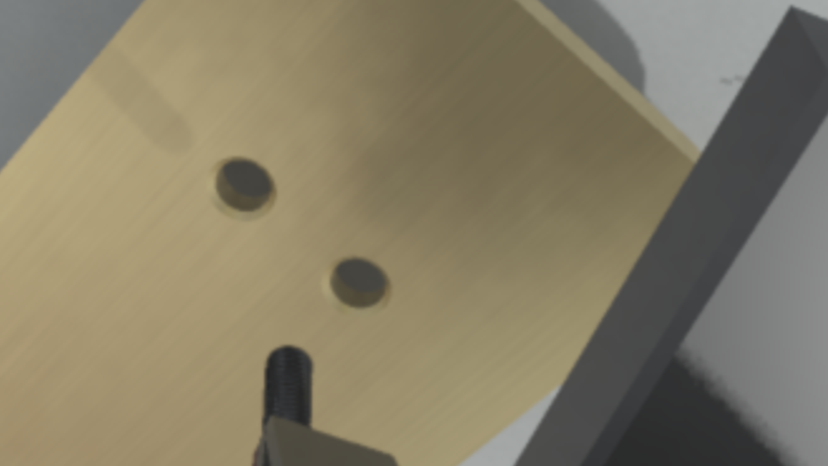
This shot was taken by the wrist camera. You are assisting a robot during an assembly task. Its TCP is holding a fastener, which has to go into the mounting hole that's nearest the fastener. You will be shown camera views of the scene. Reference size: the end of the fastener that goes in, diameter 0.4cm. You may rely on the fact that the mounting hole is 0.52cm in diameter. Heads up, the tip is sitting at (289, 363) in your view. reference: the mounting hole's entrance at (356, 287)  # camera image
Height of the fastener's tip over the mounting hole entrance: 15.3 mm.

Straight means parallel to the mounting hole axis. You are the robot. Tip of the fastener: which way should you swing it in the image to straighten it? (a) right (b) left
a
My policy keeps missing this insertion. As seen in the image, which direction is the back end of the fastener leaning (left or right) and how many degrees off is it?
Right, 12 degrees
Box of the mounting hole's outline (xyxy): [328, 262, 384, 311]
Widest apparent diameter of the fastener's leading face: 48 px
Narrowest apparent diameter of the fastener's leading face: 39 px
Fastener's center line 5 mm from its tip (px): (287, 399)
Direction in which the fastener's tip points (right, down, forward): [0.04, -0.55, 0.84]
